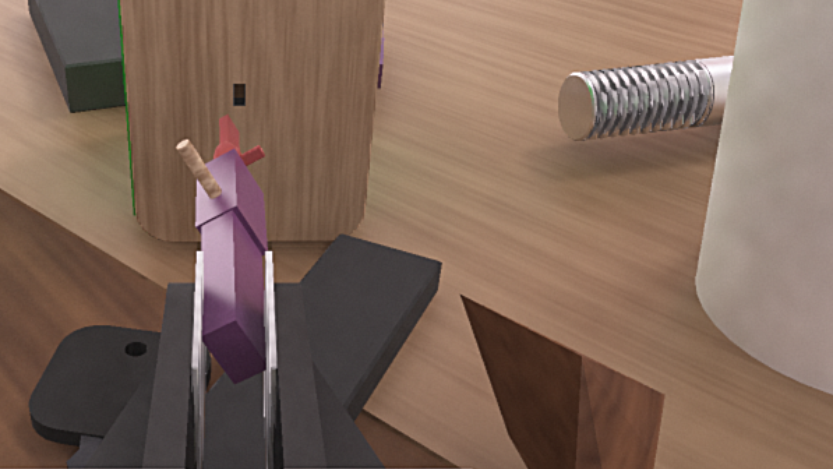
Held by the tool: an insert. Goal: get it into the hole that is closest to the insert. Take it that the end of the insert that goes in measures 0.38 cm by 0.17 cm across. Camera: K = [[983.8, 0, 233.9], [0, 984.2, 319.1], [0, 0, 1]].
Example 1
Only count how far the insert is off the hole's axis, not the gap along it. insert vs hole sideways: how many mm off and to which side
2 mm, left
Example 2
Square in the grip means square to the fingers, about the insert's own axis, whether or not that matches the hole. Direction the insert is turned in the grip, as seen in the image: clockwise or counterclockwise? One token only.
counterclockwise
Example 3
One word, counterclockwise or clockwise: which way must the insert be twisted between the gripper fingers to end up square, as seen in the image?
clockwise
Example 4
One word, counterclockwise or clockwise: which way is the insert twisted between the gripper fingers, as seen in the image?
counterclockwise
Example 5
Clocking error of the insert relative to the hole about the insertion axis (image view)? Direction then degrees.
CCW 30 deg
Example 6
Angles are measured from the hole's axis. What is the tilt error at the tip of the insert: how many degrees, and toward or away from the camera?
3° away from the camera
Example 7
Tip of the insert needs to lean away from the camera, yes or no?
No
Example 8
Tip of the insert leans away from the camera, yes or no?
Yes
